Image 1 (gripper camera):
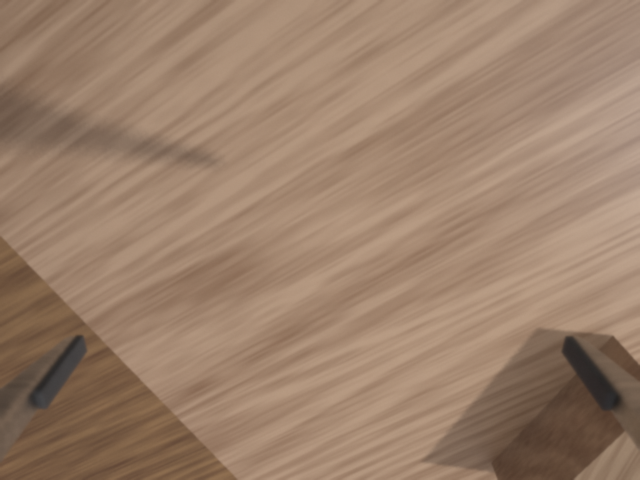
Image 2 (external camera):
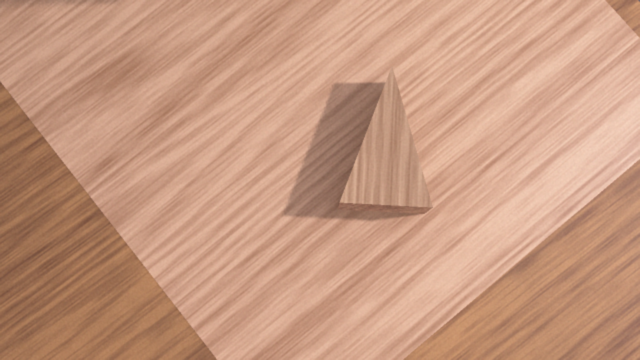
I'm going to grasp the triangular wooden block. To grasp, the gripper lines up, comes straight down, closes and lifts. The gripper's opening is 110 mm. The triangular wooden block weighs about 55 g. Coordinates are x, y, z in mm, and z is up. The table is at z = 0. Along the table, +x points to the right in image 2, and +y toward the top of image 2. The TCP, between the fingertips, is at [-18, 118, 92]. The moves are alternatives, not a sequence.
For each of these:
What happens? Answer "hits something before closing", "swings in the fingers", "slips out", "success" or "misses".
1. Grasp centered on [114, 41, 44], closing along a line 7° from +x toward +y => misses
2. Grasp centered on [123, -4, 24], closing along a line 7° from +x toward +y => success
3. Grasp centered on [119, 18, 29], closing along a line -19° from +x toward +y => success
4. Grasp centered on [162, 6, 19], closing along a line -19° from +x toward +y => hits something before closing
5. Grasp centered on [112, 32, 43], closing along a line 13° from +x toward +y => misses
